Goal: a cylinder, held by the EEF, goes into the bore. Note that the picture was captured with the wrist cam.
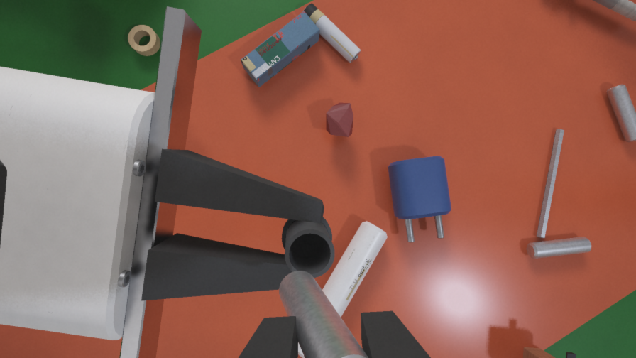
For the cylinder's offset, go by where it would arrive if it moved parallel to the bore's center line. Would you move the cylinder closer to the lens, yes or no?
Yes

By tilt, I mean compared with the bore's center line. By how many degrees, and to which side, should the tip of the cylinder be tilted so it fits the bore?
12° to the right

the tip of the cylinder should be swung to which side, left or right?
right

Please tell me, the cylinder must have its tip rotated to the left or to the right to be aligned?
To the right.

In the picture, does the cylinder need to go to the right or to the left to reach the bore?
It needs to go to the right.

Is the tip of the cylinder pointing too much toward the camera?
Yes

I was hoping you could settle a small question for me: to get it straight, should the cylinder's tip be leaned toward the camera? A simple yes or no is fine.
No
